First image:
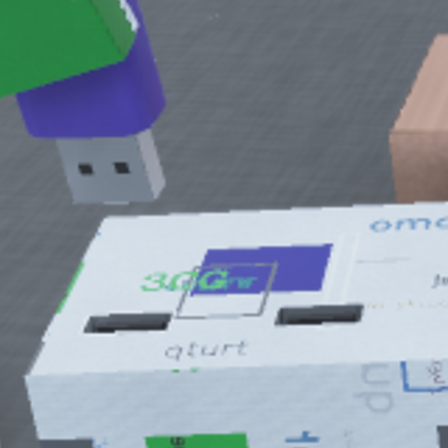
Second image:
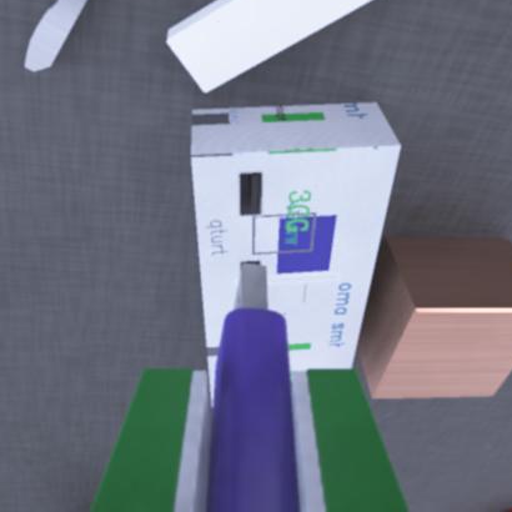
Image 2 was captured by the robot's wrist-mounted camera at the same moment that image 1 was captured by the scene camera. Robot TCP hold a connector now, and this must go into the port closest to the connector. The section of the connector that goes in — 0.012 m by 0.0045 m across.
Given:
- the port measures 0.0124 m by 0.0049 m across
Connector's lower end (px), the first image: (120, 194)
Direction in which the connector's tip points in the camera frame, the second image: [0.00, -0.52, 0.86]
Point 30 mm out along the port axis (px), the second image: (265, 313)
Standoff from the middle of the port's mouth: 21.9 mm
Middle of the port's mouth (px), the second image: (250, 194)
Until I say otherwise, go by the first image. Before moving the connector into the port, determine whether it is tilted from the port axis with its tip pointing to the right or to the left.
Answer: Right
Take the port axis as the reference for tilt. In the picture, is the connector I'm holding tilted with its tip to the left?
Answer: No
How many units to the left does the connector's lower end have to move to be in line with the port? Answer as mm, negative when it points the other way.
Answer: 2.3
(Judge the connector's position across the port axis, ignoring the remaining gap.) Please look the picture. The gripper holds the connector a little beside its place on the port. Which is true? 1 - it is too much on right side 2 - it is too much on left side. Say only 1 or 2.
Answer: 1
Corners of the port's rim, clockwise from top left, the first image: (90, 315), (174, 311), (166, 330), (81, 334)
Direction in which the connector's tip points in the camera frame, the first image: [0.15, 0.87, 0.47]
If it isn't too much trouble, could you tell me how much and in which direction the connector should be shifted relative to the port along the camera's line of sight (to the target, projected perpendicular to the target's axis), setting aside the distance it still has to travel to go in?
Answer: 2.9 mm away from the camera
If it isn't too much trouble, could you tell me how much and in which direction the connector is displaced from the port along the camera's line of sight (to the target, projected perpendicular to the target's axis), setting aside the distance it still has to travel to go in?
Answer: 2.9 mm toward the camera
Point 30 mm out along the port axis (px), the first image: (92, 136)
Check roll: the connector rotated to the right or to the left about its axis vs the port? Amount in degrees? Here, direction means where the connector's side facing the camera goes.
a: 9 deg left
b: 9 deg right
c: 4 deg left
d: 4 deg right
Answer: a
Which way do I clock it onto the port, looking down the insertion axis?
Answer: Counterclockwise
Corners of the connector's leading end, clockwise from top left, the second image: (242, 261), (267, 264), (256, 309), (233, 306)
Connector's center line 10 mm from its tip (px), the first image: (101, 132)
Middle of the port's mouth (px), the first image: (128, 322)
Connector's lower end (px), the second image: (249, 286)
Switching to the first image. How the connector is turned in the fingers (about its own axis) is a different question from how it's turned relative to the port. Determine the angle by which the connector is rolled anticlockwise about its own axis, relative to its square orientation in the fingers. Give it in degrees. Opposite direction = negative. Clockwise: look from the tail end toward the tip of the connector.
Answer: -9
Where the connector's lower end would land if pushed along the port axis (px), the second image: (241, 205)
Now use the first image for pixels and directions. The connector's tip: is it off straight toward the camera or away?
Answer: Away, by 3°.
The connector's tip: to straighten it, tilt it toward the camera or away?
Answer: Toward, by 3°.
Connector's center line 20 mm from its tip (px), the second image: (249, 389)
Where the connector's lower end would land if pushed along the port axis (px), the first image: (146, 329)
